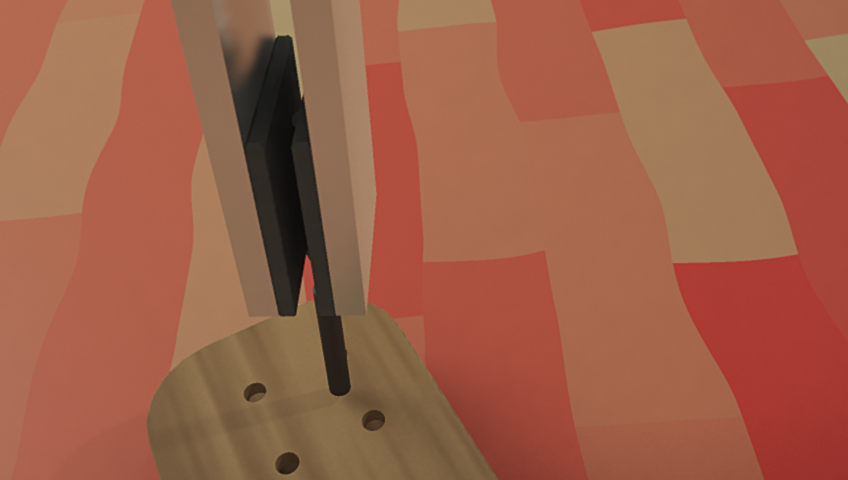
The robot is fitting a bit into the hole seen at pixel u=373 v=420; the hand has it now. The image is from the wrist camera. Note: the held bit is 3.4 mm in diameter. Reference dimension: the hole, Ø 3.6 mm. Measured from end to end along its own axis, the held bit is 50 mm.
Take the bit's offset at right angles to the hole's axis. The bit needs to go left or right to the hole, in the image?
Right
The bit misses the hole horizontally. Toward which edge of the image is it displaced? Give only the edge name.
left
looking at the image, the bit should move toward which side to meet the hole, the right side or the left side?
the right side
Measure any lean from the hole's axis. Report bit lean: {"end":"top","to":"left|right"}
{"end":"top","to":"right"}
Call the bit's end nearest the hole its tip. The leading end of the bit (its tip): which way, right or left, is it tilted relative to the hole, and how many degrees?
Left, 4.4°
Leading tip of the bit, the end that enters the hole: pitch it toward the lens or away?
Away
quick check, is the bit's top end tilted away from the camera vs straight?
yes
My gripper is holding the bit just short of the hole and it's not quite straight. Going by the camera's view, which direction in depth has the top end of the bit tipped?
Away from the camera
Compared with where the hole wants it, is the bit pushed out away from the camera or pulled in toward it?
Pushed out
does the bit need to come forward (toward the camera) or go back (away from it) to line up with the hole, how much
forward, 6.4 mm
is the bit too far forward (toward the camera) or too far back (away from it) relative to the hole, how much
too far back, 6.4 mm
